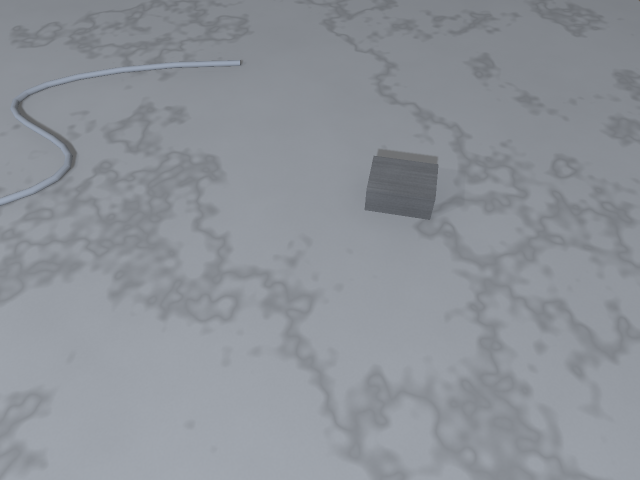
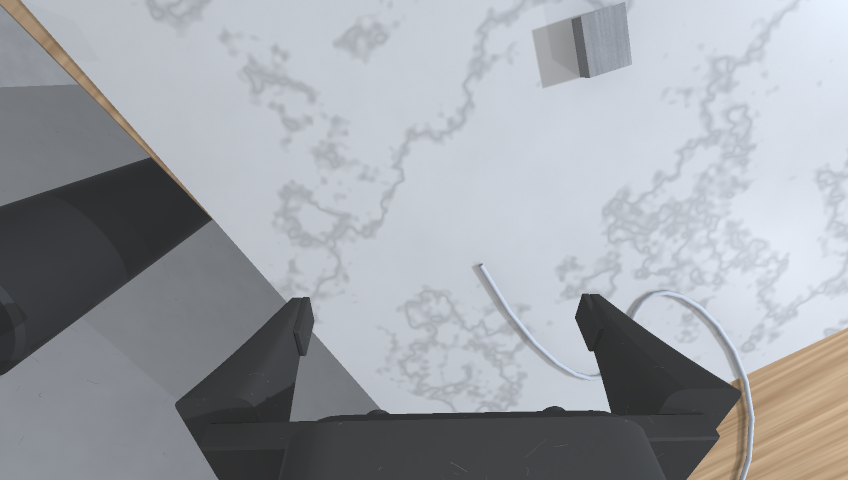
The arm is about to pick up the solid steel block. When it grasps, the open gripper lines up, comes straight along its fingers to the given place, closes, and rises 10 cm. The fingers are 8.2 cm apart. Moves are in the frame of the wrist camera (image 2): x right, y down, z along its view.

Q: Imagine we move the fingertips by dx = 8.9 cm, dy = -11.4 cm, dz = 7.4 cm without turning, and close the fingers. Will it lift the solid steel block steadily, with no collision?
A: Yes

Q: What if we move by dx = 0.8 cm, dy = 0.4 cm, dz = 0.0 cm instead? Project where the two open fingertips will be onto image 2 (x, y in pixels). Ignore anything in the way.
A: (338, 320) and (603, 317)

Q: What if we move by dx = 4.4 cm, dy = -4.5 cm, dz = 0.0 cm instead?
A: (454, 162) and (717, 161)

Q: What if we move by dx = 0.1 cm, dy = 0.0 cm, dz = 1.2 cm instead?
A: (326, 302) and (568, 299)

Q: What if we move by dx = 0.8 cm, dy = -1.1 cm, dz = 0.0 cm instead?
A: (337, 273) and (602, 270)

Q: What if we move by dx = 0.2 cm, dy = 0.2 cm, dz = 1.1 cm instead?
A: (326, 308) and (571, 305)

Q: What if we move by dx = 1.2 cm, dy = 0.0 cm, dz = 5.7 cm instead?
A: (373, 287) and (558, 285)

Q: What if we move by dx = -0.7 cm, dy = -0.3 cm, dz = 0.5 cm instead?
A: (293, 297) and (549, 294)
